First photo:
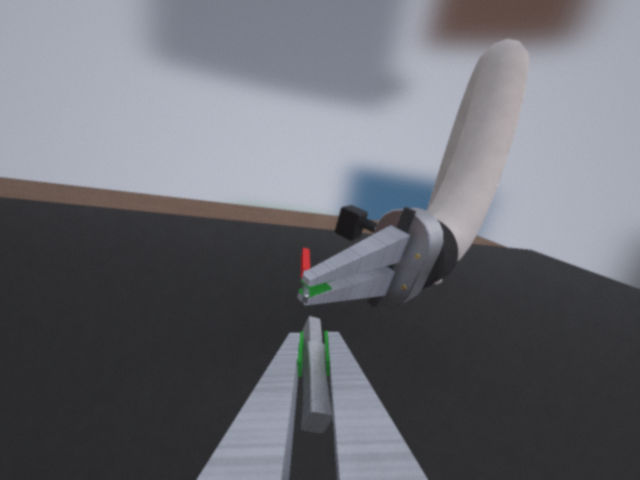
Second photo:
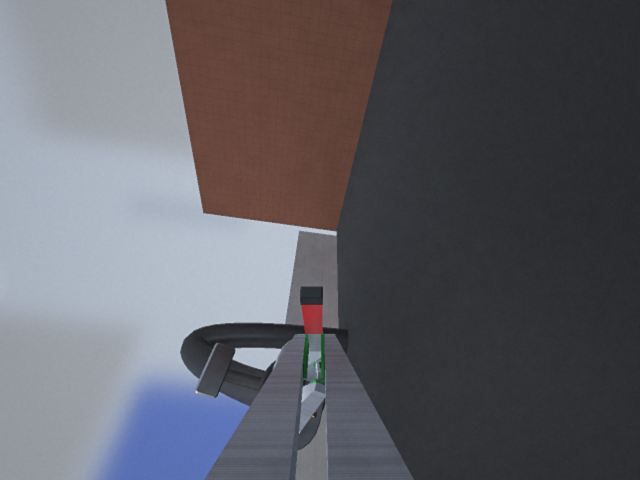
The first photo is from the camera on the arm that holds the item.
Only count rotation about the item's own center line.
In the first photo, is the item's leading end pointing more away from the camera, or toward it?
Away

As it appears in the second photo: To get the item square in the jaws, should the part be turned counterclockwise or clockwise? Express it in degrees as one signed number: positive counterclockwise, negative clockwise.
-23

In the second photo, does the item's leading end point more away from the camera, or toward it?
Toward

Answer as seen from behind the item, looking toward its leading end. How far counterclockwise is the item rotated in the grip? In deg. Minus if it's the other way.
-23
